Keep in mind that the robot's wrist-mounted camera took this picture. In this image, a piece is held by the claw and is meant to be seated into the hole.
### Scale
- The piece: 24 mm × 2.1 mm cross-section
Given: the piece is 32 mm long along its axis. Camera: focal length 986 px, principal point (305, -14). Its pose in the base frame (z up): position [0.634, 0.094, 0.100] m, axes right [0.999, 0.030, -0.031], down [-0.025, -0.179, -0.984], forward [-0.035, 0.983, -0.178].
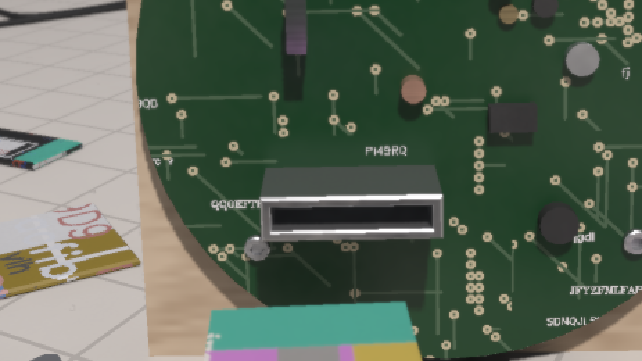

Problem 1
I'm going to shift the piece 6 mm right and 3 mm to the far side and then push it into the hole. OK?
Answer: Not yet. Tilt the piece's rear end 3.3 degrees left and 2.8 degrees to the far side, pivoting on its leading end. Then make that move, and guide it straight in.

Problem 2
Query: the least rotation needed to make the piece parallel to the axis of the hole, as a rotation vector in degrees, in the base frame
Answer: [3, 0, -3]

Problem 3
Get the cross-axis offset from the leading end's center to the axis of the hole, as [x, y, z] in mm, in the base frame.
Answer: [5.8, 0.0, -3.6]

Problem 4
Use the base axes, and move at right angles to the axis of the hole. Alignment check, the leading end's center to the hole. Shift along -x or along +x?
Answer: +x

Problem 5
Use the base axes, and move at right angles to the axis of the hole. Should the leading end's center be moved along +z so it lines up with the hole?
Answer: no
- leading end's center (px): (308, 313)
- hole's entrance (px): (351, 219)
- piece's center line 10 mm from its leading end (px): (311, 353)
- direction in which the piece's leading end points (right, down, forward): [-0.03, -0.13, 0.99]
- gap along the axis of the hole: 36 mm
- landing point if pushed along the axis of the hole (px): (314, 198)
